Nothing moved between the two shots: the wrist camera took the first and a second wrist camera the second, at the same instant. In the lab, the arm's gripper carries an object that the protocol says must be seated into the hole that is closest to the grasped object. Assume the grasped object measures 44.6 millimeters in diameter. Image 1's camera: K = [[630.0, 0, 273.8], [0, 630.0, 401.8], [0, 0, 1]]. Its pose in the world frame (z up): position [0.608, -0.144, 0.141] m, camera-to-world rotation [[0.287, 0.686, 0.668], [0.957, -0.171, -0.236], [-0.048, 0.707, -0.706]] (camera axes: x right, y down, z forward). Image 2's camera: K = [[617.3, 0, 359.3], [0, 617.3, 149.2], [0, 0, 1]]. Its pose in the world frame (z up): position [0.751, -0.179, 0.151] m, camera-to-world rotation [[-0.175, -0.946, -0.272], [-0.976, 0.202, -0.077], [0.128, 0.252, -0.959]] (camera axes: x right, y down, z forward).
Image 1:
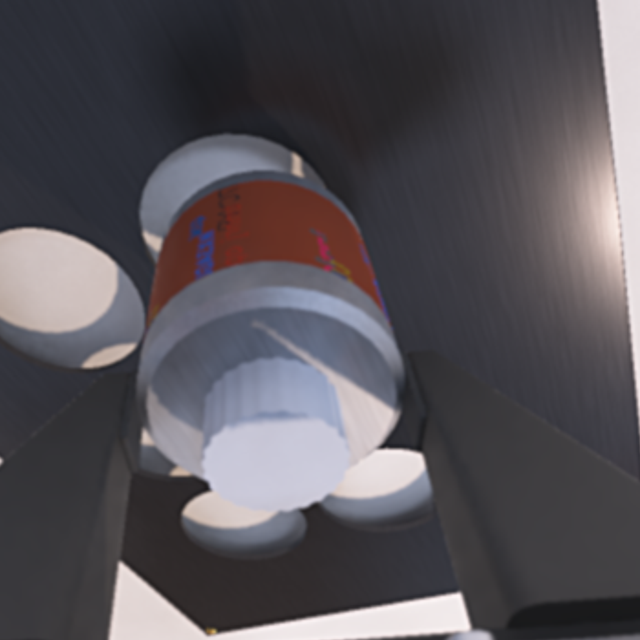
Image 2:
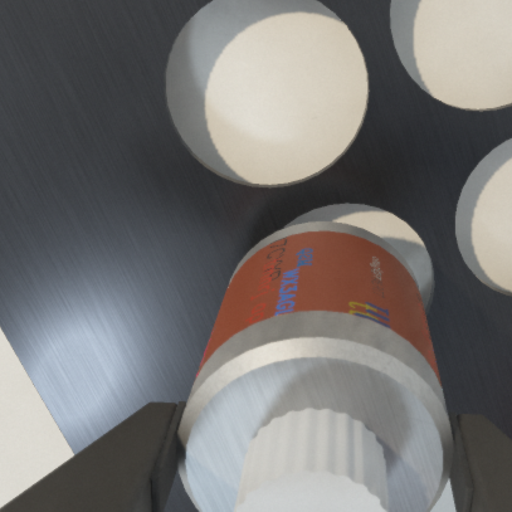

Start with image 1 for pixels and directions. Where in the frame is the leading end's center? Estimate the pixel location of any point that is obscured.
(262, 267)
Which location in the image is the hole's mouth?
(238, 234)
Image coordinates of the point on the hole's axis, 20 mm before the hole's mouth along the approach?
(229, 284)
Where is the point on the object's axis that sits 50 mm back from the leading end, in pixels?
(273, 424)
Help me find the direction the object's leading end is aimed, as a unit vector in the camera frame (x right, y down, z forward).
[-0.05, -0.67, 0.74]
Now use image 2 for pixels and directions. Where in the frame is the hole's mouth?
(345, 289)
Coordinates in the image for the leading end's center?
(324, 306)
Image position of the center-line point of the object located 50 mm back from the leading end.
(314, 482)
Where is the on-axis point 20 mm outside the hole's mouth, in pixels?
(354, 332)
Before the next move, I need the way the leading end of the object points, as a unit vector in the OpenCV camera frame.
[-0.02, -0.30, 0.95]
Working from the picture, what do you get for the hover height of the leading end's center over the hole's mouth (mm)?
11 mm
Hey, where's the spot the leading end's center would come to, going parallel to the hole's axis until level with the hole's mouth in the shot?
(321, 284)
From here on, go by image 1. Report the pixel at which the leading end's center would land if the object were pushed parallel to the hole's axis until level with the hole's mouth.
(265, 240)
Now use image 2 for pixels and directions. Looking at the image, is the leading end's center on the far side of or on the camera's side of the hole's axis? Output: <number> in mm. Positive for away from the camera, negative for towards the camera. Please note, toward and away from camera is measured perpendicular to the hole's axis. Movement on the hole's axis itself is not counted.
-3
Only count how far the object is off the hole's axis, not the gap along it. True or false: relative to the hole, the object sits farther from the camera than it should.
False
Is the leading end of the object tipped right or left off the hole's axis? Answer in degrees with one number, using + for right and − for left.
6.3
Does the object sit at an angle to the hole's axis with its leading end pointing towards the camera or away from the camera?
towards
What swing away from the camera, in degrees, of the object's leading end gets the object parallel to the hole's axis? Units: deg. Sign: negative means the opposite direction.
1.6
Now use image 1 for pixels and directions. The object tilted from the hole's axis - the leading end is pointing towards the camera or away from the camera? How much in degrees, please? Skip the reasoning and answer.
away, 4.0 deg
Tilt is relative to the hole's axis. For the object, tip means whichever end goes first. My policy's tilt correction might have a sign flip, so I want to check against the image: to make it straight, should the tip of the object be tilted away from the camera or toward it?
The tip should be tilted toward the camera.
